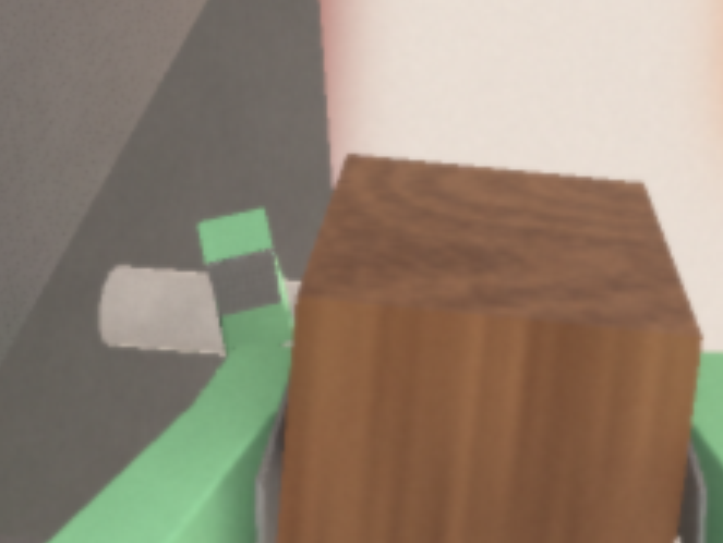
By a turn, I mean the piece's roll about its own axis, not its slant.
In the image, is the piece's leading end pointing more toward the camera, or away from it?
away

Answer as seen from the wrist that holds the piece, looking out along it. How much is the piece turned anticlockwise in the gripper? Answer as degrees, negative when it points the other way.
-5

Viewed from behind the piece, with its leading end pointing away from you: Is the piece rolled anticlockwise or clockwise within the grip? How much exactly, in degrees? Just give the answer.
clockwise, 5°
